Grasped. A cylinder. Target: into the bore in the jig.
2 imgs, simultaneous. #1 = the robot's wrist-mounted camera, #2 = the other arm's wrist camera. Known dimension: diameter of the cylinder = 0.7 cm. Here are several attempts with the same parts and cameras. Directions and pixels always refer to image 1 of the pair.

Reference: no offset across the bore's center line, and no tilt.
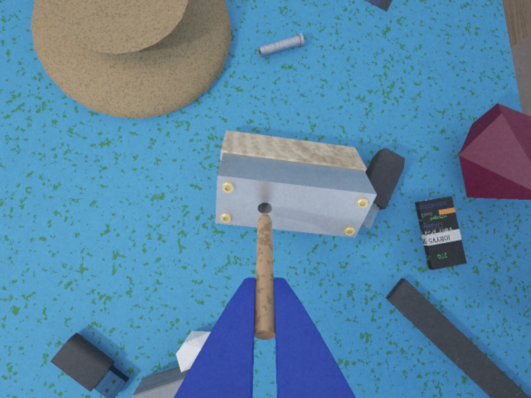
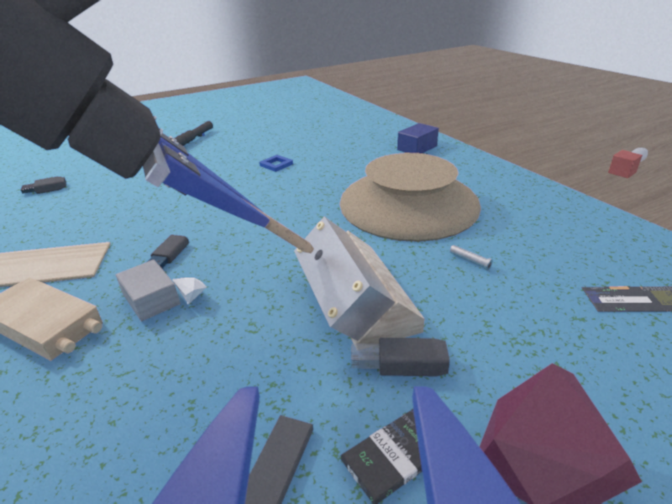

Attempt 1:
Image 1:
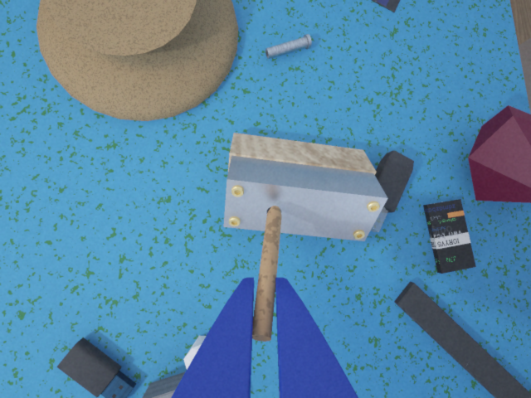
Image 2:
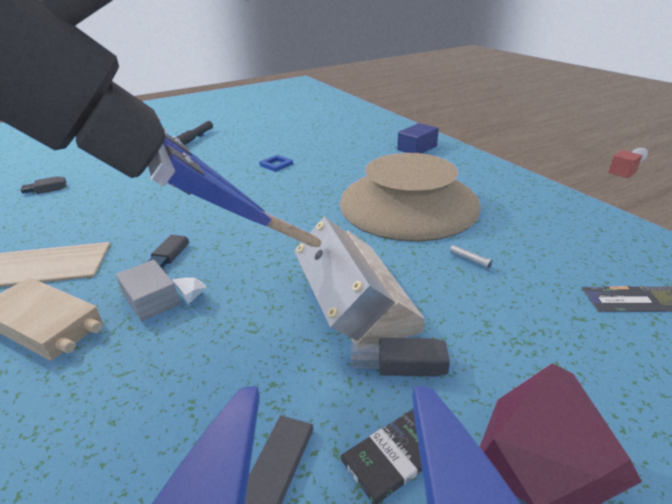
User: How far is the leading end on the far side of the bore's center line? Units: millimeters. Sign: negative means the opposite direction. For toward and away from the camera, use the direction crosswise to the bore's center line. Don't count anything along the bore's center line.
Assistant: -5.9
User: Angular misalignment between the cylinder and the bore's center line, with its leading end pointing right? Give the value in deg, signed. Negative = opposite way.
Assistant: 7
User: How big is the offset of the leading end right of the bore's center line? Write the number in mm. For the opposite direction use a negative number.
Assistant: 0.6
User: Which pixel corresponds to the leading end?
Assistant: (275, 208)
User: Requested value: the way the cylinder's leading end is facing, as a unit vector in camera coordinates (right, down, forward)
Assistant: [0.11, -0.72, 0.68]

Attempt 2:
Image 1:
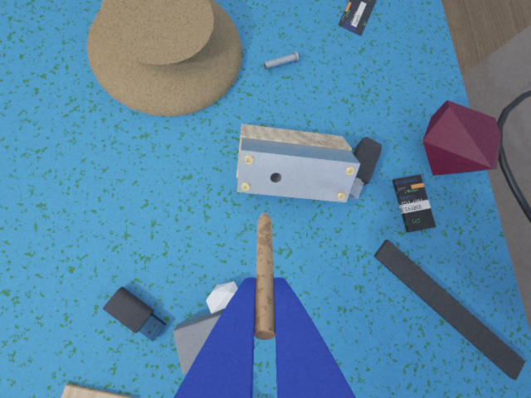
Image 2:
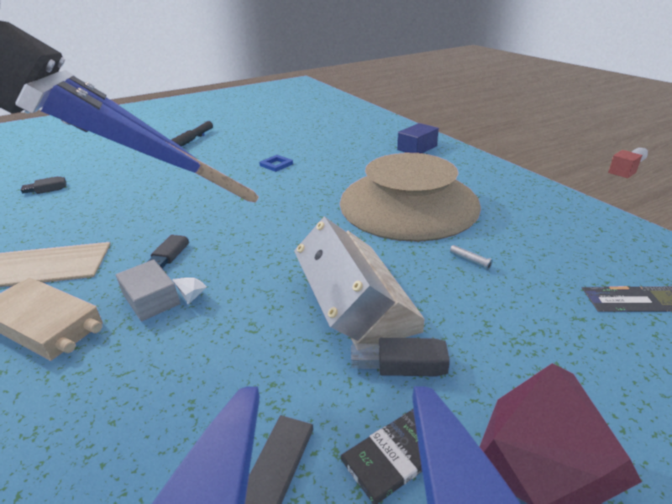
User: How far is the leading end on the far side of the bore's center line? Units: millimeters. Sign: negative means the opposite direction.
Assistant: -7.4
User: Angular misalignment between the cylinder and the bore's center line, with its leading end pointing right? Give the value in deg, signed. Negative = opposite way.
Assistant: 3
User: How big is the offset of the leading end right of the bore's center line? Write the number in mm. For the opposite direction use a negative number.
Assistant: -8.8
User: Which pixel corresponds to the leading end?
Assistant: (264, 216)
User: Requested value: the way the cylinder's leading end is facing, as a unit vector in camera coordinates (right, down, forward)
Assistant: [0.00, -0.62, 0.79]
